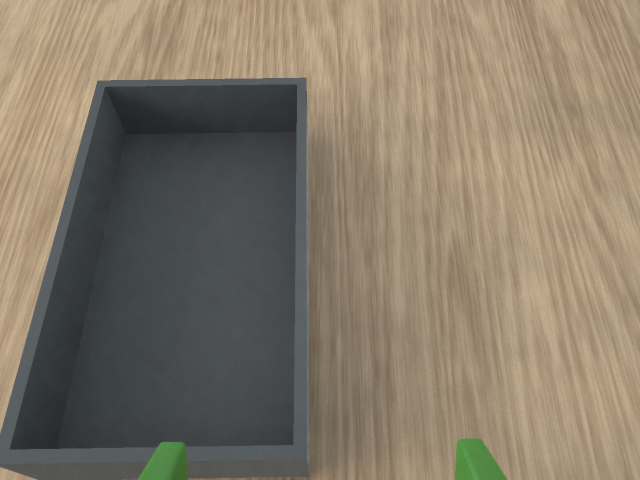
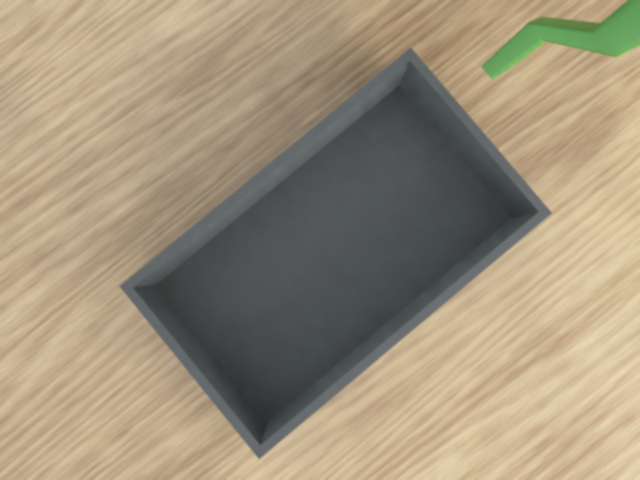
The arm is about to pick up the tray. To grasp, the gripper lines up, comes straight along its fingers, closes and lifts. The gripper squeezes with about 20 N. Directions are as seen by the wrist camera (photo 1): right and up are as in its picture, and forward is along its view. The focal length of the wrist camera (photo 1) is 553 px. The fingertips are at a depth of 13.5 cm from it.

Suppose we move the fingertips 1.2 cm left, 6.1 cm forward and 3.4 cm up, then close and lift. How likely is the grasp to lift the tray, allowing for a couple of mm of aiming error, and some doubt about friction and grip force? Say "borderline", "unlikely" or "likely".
likely
